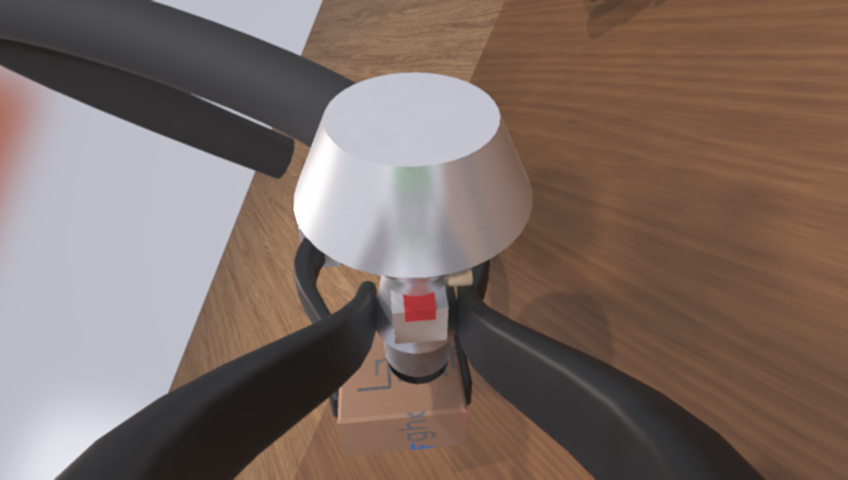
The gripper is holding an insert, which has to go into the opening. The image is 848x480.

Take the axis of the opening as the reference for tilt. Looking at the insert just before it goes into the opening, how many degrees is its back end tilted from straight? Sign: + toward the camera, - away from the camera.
+5°

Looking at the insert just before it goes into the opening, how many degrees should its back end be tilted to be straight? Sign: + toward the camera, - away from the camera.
-5°

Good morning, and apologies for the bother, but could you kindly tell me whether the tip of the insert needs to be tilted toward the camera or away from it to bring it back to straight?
Toward

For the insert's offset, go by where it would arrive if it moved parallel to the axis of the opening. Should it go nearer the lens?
No

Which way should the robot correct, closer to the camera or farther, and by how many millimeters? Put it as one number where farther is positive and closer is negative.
+9.3 mm

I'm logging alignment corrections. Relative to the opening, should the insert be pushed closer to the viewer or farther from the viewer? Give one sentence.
It should be pushed farther from the viewer.
